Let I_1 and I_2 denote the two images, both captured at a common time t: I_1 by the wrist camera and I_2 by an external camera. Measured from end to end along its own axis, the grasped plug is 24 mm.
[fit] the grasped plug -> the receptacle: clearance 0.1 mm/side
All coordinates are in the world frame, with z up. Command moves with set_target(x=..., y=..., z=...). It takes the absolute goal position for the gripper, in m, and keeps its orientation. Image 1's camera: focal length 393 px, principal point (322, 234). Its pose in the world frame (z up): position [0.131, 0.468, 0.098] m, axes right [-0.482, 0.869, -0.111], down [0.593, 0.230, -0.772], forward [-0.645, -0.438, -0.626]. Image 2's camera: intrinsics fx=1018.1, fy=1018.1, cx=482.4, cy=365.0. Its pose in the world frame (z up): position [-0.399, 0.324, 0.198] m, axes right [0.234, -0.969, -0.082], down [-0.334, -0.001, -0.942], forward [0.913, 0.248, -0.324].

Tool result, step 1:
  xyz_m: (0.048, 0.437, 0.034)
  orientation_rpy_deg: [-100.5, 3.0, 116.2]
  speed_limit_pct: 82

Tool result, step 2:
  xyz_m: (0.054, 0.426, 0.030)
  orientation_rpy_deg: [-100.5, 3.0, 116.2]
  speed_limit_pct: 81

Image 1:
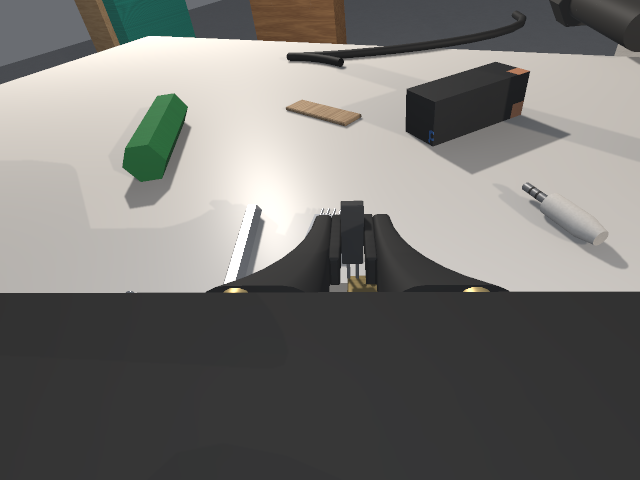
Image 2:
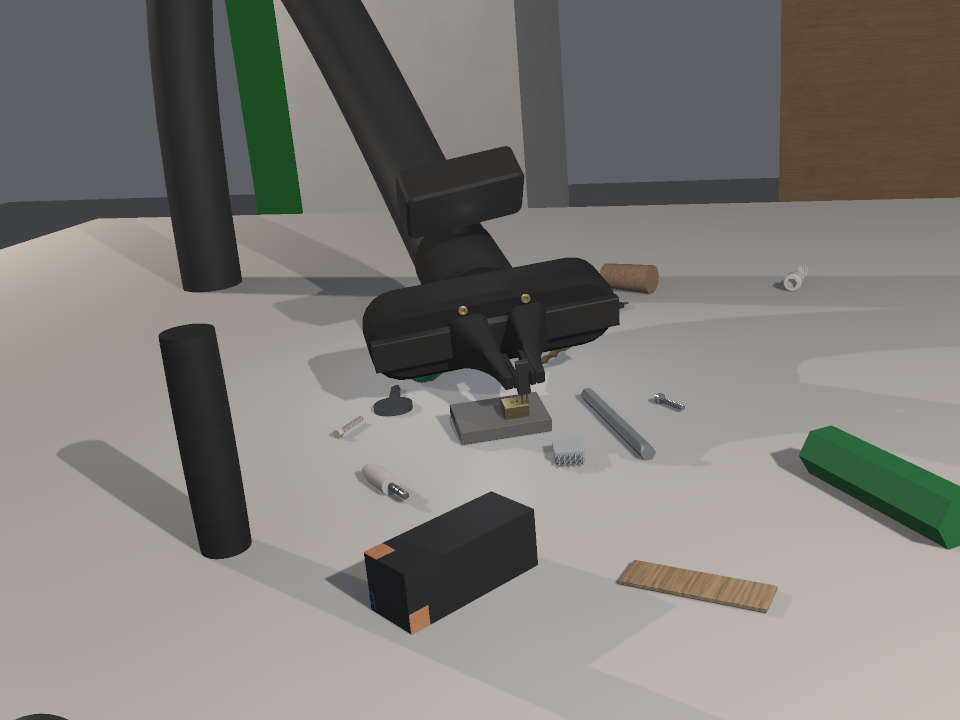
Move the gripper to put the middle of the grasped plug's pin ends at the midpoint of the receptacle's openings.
set_target(x=0.055, y=0.432, z=0.030)

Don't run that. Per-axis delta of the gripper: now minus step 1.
(0.006, -0.011, -0.004)

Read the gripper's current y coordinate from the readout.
0.426

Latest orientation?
[-100.5, 3.0, 116.2]
